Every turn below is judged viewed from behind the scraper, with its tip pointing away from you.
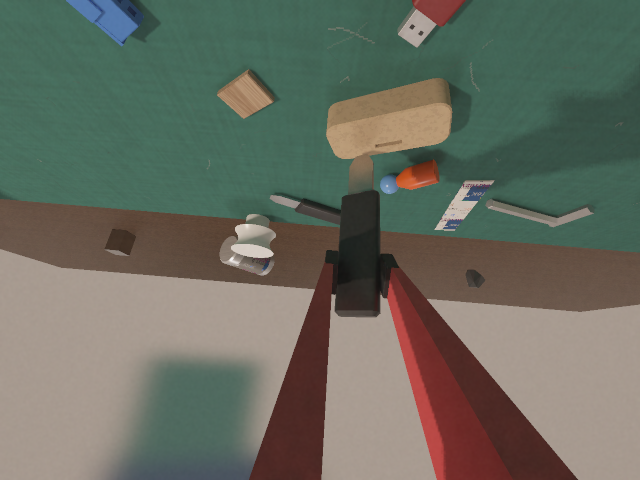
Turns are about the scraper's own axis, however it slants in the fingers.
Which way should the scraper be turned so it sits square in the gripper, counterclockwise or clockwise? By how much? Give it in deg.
25.1 deg clockwise

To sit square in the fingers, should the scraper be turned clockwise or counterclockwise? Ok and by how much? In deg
25.1 deg clockwise
